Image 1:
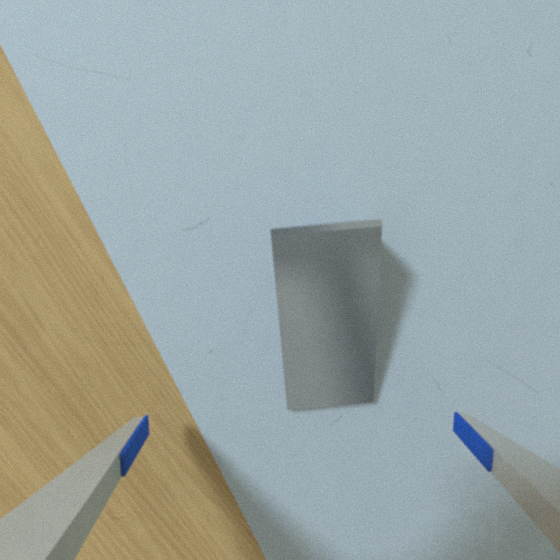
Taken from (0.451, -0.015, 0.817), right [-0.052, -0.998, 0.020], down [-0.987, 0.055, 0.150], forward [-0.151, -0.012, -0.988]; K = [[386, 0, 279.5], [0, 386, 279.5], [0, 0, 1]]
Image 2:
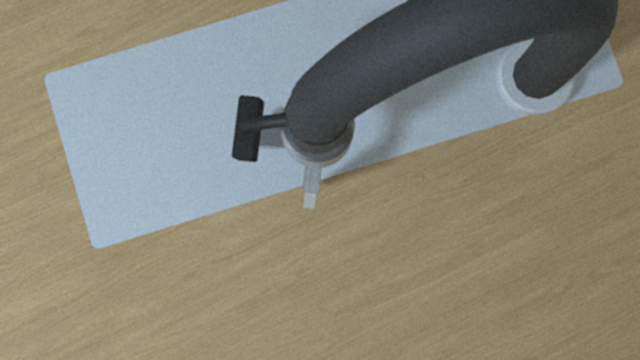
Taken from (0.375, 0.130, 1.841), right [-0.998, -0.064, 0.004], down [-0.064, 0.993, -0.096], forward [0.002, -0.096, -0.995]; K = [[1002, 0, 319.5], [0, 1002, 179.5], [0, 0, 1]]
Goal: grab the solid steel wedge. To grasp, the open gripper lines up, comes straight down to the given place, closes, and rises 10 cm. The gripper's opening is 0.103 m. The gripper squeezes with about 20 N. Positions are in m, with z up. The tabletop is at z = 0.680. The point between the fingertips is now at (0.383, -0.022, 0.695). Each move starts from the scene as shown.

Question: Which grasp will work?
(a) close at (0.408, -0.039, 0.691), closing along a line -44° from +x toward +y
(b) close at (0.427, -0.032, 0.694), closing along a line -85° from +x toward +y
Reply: (b)

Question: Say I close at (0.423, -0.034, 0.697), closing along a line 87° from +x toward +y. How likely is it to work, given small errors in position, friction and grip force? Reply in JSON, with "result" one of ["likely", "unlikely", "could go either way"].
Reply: {"result": "could go either way"}

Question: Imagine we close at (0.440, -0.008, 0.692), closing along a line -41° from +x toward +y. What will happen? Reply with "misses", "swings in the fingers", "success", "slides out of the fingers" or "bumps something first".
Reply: slides out of the fingers

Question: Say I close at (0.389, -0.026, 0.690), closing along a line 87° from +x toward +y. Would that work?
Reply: No

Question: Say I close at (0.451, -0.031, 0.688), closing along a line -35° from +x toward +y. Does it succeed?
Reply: No.

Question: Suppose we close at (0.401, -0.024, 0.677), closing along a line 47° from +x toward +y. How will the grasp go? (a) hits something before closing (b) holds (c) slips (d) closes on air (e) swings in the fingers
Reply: a

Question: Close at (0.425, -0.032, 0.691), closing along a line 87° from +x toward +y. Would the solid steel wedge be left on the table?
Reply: No.

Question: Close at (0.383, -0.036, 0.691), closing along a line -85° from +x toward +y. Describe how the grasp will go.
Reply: The fingers miss it, and close on air.

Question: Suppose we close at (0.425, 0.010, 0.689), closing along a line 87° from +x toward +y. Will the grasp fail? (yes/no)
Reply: yes

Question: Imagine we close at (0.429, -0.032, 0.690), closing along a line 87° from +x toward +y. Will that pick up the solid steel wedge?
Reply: Yes

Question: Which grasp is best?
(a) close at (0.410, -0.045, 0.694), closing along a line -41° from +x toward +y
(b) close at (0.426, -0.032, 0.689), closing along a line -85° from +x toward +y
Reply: (b)
